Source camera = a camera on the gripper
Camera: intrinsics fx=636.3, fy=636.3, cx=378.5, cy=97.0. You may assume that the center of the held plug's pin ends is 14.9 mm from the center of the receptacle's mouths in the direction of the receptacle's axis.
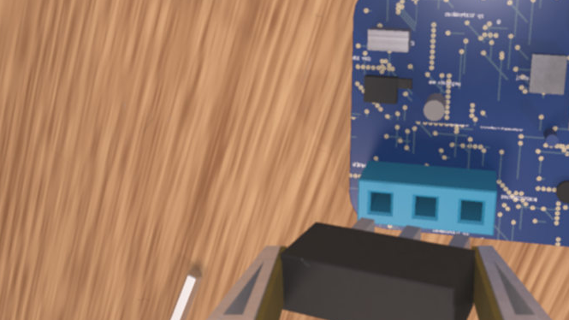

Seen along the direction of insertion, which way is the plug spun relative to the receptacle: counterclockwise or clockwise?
It's spun counterclockwise.

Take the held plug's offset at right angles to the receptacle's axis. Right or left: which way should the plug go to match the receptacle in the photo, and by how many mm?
Right, 1.3 mm

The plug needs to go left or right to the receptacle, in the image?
Right

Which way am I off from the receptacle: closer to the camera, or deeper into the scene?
Deeper into the scene.

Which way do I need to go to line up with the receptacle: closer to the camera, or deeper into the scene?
Closer to the camera.

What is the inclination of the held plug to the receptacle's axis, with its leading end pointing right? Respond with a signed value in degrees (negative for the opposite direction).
+12

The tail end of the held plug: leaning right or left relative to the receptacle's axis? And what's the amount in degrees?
left, 12°

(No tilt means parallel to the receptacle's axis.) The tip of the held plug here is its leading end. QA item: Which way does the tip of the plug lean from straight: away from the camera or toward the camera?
The tip leans 4° toward the camera.

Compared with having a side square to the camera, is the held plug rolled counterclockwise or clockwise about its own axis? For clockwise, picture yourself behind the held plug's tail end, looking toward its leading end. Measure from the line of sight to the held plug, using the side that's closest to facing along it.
counterclockwise

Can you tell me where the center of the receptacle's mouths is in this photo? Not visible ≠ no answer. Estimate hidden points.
[425, 207]

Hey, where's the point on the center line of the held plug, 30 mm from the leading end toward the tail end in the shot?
[365, 297]

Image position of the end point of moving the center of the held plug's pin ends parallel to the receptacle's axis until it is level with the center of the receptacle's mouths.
[419, 208]

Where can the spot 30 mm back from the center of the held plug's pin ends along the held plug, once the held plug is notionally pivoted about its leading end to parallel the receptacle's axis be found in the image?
[397, 299]
